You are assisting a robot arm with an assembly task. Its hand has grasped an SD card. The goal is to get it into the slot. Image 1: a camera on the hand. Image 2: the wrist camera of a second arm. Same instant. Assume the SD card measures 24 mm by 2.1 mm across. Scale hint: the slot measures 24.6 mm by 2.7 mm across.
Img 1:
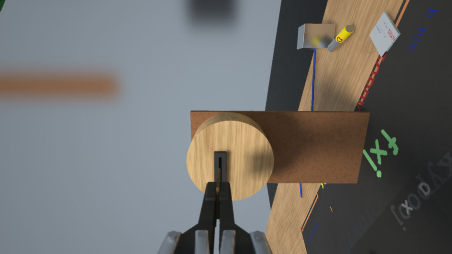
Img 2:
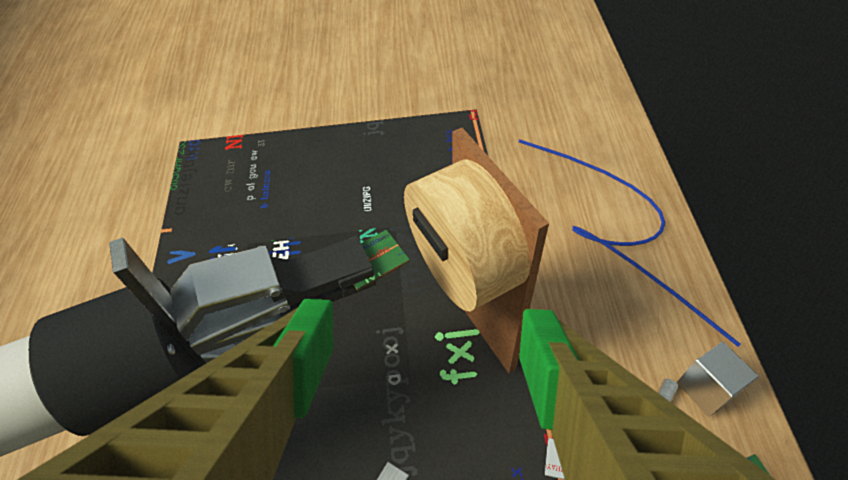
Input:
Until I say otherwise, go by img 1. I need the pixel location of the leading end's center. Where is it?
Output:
x=219, y=182

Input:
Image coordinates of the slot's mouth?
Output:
x=220, y=170

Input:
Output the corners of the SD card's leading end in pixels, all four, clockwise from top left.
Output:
x=217, y=168, x=220, y=168, x=220, y=195, x=218, y=195

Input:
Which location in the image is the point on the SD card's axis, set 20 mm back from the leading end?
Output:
x=218, y=194

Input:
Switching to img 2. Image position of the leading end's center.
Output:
x=397, y=245

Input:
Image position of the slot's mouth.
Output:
x=427, y=235

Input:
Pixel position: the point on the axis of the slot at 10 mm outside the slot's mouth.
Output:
x=411, y=243

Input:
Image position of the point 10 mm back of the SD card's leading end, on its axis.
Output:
x=382, y=253

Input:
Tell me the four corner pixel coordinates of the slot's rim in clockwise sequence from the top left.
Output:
x=415, y=218, x=438, y=249, x=438, y=252, x=416, y=221

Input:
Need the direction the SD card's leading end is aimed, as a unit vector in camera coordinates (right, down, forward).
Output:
[0.84, -0.47, 0.29]

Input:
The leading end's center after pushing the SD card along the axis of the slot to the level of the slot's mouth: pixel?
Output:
x=424, y=232

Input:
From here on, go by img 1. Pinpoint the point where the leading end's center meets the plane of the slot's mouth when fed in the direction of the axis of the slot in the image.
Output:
x=219, y=172

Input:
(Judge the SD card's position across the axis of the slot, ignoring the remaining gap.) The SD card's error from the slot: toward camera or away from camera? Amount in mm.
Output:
Away from camera, 2.4 mm.

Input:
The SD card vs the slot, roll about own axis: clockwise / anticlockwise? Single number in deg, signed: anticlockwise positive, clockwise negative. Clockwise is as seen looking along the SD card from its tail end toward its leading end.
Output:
0

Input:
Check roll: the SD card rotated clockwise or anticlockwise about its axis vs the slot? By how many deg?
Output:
0°

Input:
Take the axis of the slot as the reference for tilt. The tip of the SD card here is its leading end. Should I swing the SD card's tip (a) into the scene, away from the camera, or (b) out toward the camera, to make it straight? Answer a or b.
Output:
b

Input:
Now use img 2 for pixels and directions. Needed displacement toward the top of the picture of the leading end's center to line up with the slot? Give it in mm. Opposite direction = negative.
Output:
-2.2

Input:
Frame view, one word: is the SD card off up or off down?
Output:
up
